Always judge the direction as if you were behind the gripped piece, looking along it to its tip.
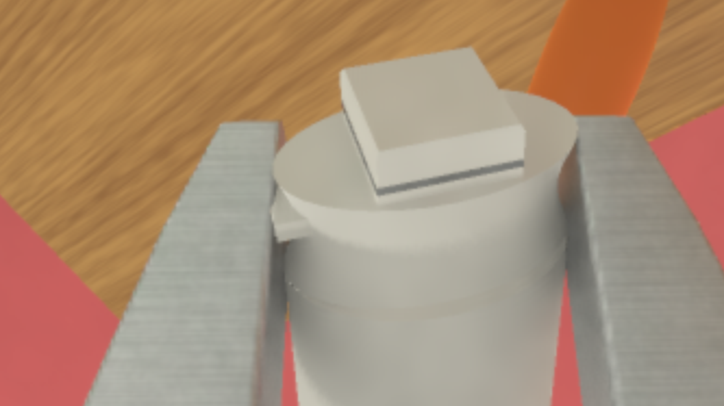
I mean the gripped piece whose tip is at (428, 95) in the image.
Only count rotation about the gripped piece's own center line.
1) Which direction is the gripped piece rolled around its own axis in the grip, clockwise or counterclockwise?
clockwise
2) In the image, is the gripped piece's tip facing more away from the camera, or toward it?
toward
